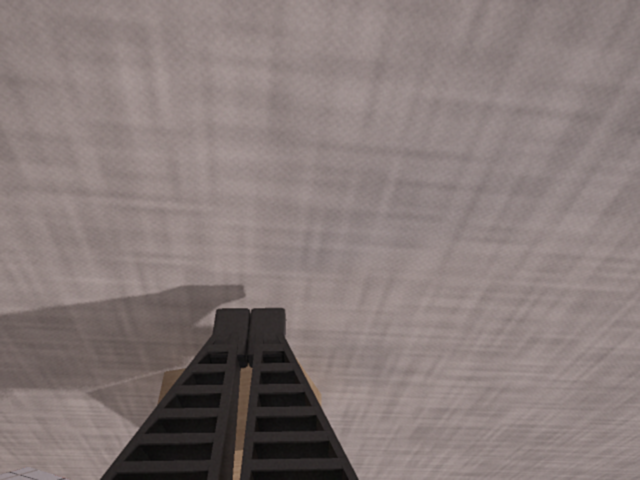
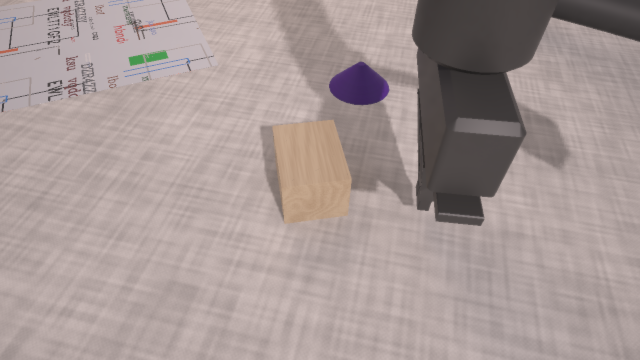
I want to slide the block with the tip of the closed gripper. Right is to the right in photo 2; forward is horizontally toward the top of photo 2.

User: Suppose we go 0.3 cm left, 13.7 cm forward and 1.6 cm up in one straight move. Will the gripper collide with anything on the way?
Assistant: No.
